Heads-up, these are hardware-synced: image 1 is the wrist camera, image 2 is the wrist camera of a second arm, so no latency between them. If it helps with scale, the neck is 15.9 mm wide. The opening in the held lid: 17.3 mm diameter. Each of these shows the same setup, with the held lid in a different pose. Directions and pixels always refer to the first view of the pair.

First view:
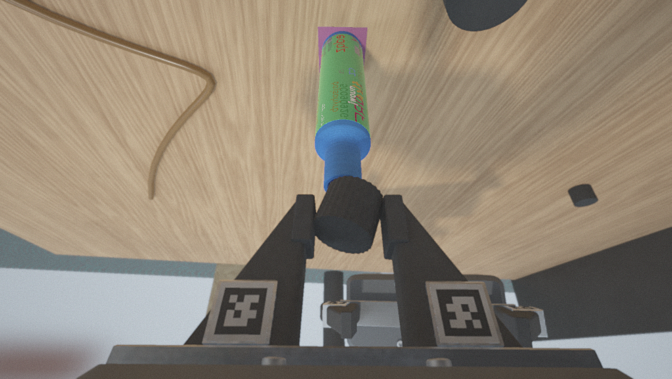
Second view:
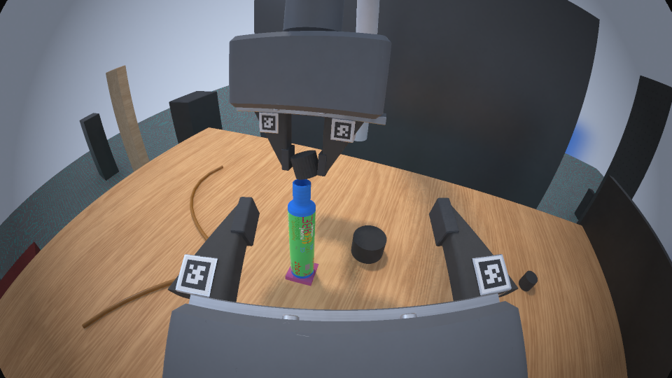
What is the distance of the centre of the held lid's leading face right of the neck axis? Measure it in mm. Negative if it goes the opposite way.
4.9
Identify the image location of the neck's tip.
(342, 187)

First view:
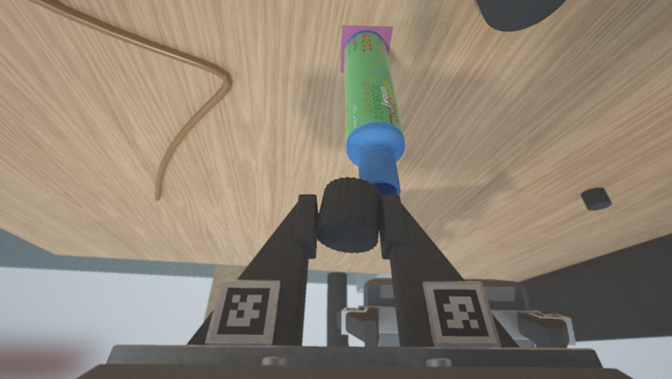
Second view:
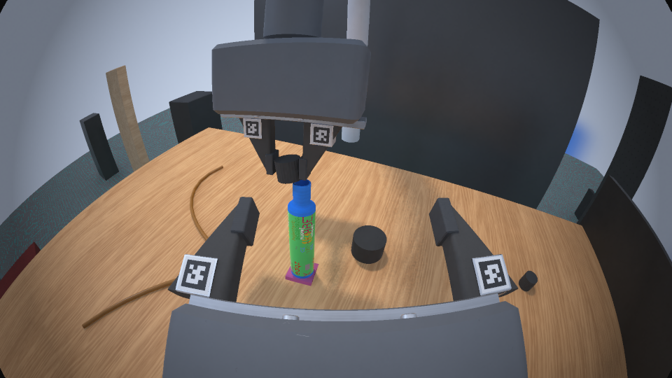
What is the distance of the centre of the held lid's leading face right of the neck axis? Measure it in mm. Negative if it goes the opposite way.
-10.7
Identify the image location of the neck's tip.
(380, 193)
